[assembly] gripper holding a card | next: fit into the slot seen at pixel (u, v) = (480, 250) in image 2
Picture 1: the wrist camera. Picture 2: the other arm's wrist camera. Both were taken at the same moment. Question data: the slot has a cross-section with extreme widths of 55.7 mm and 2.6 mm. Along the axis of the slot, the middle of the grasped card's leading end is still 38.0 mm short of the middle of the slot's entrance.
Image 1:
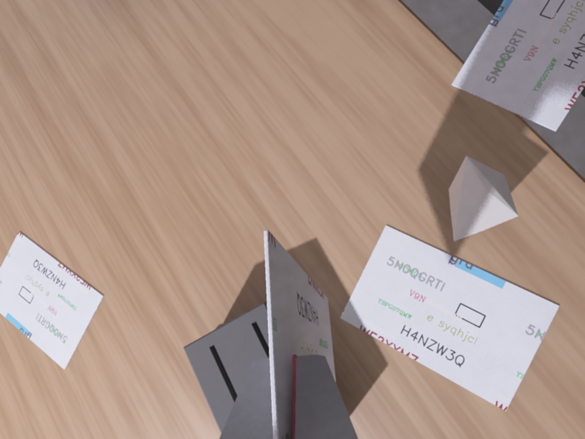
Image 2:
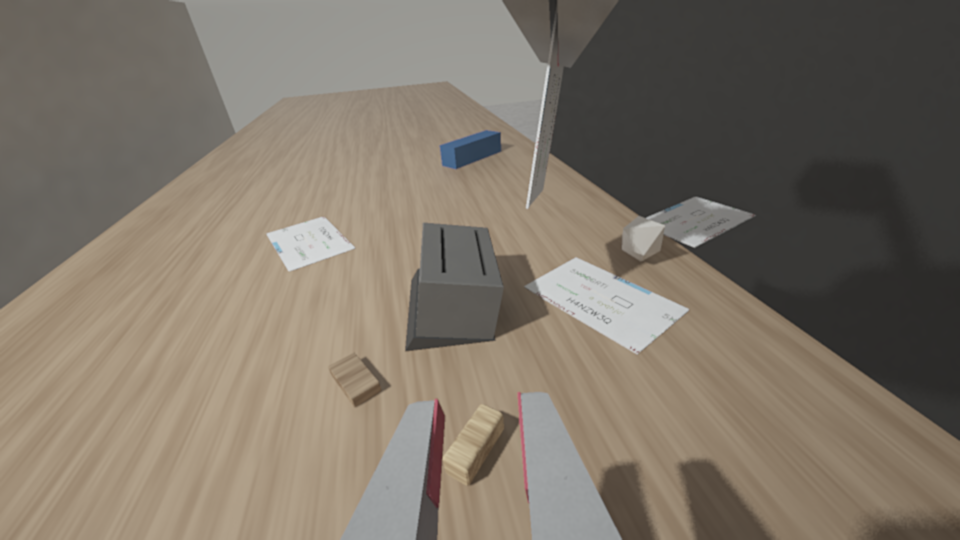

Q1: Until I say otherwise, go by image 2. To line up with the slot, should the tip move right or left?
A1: Left
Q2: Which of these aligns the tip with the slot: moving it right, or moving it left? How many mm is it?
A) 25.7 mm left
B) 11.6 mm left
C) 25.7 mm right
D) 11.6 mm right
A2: A
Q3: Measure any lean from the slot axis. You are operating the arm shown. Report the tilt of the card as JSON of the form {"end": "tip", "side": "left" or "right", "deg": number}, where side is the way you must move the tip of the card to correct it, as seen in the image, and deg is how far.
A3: {"end": "tip", "side": "left", "deg": 3}
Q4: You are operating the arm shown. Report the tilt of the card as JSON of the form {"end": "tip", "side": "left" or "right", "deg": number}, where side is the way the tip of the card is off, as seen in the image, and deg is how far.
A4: {"end": "tip", "side": "right", "deg": 3}
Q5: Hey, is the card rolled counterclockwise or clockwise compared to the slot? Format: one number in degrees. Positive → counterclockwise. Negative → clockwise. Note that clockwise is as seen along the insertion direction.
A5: -23
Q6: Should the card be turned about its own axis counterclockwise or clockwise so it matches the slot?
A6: Counterclockwise
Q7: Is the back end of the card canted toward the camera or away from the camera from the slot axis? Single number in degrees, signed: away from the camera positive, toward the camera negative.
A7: +8
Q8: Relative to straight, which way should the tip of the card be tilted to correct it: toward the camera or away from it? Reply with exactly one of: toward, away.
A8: away
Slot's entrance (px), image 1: (281, 378)
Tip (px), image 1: (333, 374)
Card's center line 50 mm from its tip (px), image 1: (309, 376)
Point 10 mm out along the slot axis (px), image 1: (277, 382)
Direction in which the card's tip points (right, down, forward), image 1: [0.21, 0.33, 0.92]
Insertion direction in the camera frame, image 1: [0.13, 0.22, 0.97]
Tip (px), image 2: (535, 198)
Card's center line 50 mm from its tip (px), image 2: (551, 99)
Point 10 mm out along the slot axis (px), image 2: (482, 235)
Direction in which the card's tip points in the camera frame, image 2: [-0.10, 0.91, 0.39]
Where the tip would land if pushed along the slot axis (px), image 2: (522, 257)
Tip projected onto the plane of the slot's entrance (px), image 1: (336, 362)
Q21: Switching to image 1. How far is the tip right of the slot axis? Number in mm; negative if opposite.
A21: +24.7
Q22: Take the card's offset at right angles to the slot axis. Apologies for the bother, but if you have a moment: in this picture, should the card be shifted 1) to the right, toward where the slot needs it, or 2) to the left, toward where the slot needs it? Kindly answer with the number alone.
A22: 2
